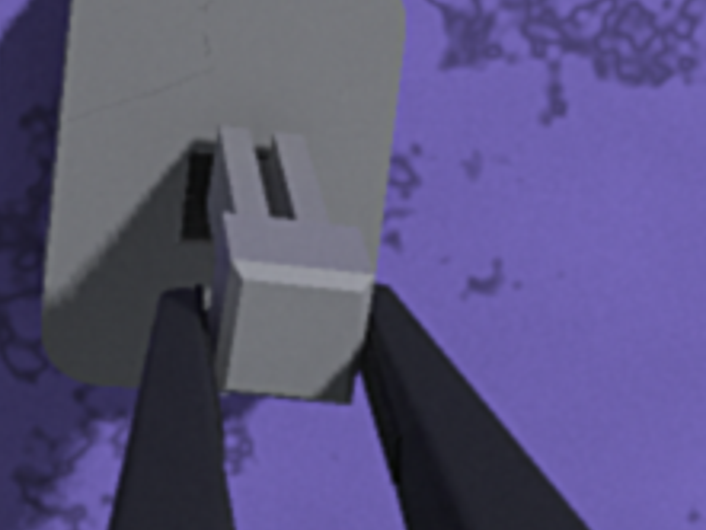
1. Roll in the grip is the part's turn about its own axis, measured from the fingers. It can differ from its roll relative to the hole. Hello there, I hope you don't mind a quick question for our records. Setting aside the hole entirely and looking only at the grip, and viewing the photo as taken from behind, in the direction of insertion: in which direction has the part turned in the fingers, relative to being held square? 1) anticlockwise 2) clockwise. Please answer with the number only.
2

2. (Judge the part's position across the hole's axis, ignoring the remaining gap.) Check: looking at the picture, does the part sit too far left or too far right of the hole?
Too far right

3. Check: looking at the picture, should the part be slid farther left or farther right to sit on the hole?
Farther left

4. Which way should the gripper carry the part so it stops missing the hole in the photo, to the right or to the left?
It should carry it to the left.

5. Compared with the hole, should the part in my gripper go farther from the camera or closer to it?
It should go farther from the camera.

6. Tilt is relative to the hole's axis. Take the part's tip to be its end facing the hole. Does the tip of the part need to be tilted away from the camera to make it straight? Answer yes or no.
yes
